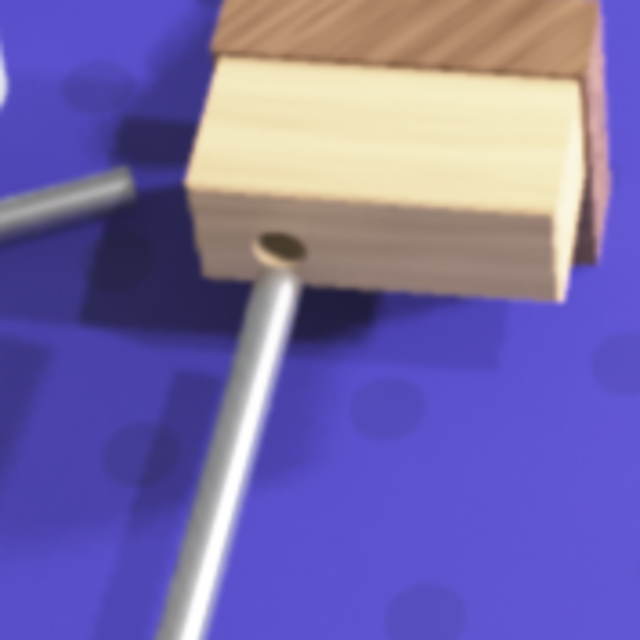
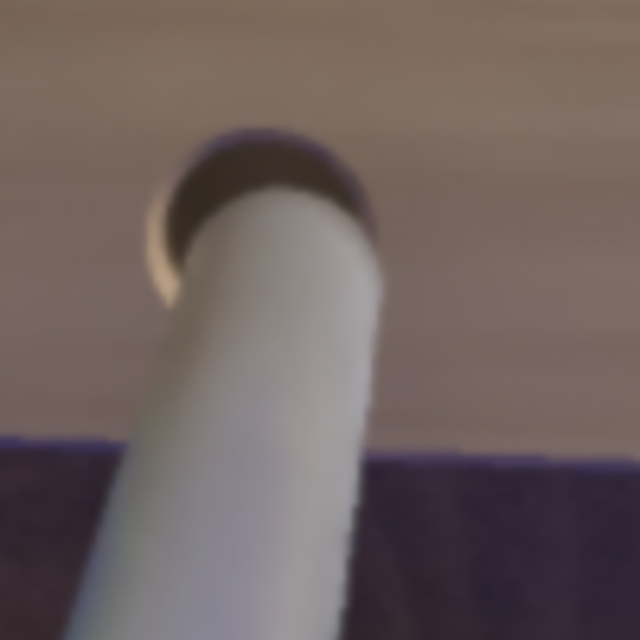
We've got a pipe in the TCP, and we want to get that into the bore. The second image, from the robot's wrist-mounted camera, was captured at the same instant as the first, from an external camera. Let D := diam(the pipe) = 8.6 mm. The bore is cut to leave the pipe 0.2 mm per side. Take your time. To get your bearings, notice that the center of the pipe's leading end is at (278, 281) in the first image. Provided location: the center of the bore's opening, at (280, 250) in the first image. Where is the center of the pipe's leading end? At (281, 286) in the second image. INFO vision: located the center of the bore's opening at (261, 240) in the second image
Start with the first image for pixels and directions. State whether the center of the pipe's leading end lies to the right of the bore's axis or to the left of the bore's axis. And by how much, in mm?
1.1 mm right
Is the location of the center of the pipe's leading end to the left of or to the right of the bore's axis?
Right
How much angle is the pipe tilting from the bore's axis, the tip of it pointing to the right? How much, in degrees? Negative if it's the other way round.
2
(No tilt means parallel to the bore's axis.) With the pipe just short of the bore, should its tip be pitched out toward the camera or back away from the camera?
Out toward the camera
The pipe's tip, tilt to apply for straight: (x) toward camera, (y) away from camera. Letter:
x
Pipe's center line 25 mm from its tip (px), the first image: (249, 387)
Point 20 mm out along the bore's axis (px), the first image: (259, 336)
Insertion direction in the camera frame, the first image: [0.10, -0.68, 0.73]
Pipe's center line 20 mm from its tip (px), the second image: (256, 401)
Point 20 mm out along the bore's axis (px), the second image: (243, 367)
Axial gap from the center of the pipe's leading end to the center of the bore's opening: 7.3 mm
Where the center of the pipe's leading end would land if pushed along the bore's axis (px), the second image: (286, 242)
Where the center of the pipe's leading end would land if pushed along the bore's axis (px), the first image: (286, 250)
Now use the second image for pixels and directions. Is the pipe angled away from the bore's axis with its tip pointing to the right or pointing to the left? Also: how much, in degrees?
1 degree right
